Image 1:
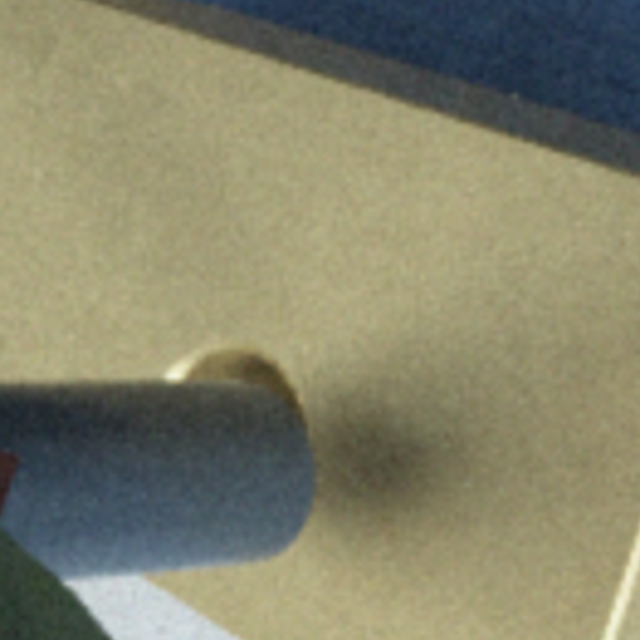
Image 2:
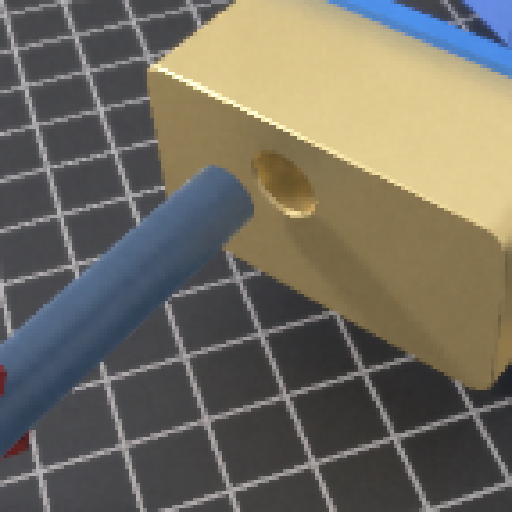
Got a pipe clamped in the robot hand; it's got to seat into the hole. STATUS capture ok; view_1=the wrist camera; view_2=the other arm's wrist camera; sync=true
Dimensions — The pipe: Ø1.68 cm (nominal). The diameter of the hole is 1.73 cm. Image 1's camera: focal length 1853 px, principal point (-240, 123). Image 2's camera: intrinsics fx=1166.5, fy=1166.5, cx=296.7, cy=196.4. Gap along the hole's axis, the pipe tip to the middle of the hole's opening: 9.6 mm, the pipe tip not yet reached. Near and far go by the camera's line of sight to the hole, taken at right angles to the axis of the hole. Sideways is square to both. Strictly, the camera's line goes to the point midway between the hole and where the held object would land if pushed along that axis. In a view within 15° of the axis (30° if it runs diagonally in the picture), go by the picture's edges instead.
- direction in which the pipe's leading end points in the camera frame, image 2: [0.61, -0.58, 0.54]
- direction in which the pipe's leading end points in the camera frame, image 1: [0.79, 0.08, 0.60]
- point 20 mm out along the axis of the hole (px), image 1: (91, 440)
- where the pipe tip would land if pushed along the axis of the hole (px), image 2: (252, 171)
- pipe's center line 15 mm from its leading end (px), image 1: (131, 476)
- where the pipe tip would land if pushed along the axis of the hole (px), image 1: (302, 467)
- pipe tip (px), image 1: (239, 471)
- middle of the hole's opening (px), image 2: (283, 184)
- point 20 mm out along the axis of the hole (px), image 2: (228, 236)
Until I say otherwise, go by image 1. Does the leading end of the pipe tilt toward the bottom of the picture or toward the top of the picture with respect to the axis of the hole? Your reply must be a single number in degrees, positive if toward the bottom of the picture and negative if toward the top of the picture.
0
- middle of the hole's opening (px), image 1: (228, 436)
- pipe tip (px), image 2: (226, 194)
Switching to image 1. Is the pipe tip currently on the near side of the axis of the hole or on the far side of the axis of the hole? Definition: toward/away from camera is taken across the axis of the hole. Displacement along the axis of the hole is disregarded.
near side
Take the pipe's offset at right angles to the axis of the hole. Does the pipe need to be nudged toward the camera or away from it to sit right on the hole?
Away from it
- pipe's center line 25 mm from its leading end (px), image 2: (154, 260)
